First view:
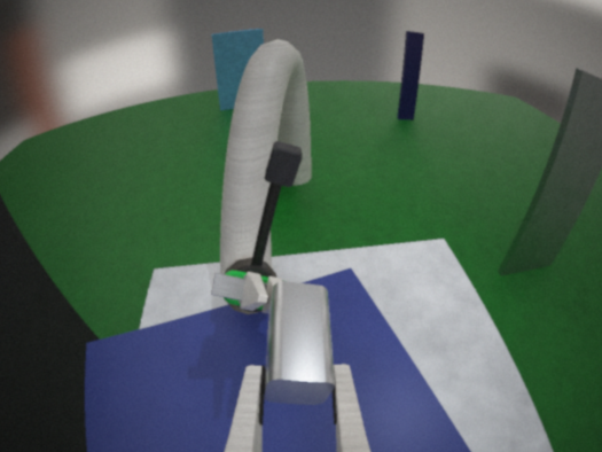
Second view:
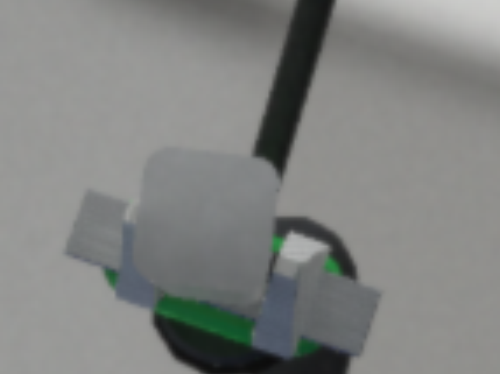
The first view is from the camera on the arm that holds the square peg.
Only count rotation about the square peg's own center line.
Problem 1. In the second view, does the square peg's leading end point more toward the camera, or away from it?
toward
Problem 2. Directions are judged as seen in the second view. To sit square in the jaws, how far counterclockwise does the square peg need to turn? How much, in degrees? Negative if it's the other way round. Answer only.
-12
